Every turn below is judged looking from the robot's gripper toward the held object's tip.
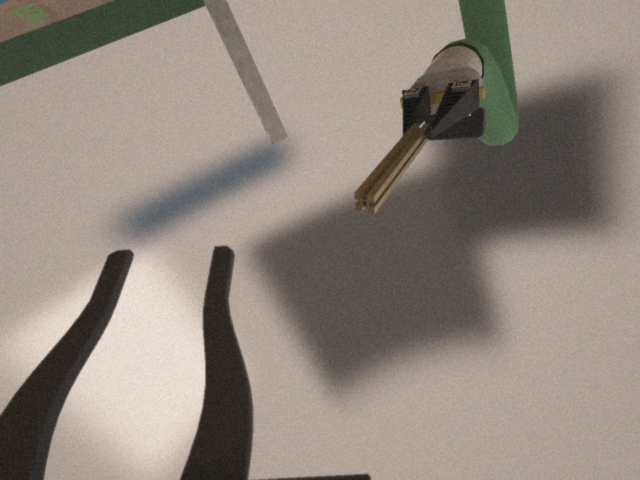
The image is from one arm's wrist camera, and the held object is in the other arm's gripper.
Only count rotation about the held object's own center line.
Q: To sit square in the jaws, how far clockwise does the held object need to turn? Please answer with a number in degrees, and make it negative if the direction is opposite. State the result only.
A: 9
